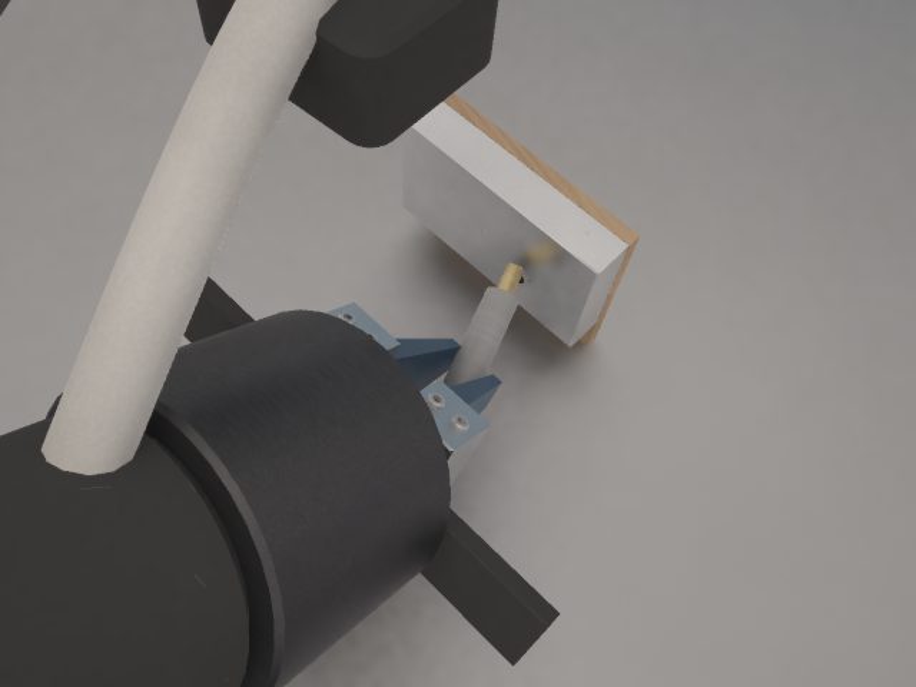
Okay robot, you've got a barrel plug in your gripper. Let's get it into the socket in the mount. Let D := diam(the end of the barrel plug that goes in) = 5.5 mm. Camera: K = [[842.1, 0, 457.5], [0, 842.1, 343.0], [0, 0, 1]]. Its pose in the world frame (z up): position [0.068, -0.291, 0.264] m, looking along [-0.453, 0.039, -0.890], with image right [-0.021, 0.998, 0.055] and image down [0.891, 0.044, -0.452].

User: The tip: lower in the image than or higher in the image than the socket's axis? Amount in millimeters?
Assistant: Higher, 2.2 mm
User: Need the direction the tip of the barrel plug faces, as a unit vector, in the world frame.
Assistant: [-0.91, 0.38, 0.15]
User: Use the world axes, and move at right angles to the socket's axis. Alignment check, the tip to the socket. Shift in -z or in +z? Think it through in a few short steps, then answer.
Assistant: Move down in the image ≈ 2.2 mm, along [0.64, 0.70, -0.32]
Move away from the camera ≈ 5.8 mm, along [-0.21, -0.23, -0.95]
z: 2.2 × -0.32 + 5.8 × -0.95 = -6.2 mm
Answer: -z
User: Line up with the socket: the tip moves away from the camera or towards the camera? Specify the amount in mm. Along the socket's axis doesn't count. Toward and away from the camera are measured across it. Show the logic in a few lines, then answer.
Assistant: Tip at (516, 266), socket at (516, 275)
Gap along the axis ≈ 0.8 mm
Pushed straight in, it lands at (518, 264)
Its miss has a component of 8.4 px towards the camera
Scale that way ≈ 1.46 px/mm
Offset = 8.4 / 1.46 = 5.8 mm
Answer: Away, 5.8 mm
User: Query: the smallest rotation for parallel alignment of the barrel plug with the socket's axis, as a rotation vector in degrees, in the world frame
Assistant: [-6, -7, -20]
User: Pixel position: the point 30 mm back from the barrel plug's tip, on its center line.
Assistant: (477, 349)
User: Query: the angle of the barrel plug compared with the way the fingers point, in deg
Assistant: 46°
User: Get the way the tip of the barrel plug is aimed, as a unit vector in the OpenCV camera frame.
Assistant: [0.41, -0.86, 0.29]
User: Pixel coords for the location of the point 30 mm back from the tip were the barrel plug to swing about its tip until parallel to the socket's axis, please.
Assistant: (449, 325)
